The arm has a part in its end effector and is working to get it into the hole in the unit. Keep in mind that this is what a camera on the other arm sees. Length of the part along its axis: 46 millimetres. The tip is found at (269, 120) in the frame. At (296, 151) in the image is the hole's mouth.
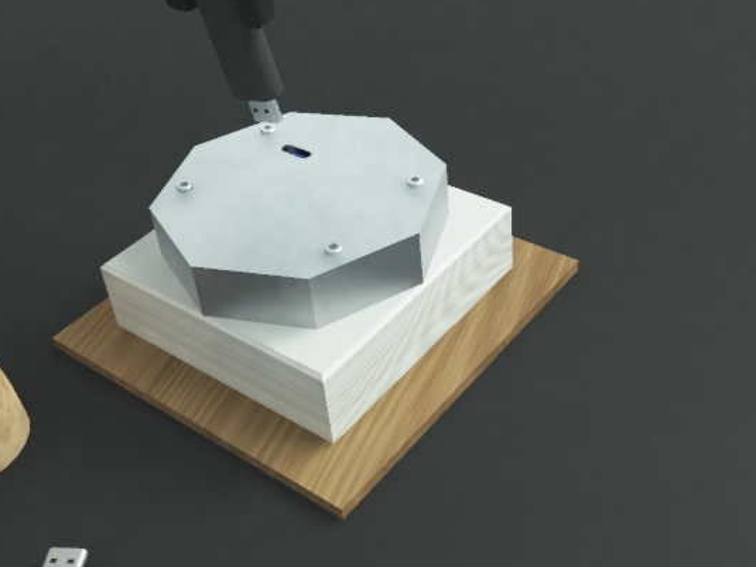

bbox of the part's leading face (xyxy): [255, 116, 282, 123]
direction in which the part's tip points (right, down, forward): [0.28, 0.80, 0.53]
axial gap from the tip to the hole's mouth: 12.2 mm
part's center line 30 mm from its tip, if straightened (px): (248, 1)
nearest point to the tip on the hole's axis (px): (289, 108)
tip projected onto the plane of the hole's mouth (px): (276, 163)
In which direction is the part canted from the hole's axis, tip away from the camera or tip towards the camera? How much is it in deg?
towards, 5 degrees
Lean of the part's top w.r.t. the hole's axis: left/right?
left
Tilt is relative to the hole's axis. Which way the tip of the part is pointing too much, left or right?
It points too much to the right.
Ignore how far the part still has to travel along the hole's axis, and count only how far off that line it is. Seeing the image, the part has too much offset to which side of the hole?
The left
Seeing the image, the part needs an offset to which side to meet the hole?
The right
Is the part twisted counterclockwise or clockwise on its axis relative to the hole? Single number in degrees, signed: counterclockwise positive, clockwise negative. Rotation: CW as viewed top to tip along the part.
2
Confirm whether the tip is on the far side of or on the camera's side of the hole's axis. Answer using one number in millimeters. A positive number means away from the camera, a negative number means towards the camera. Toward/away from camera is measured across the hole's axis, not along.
-4.1
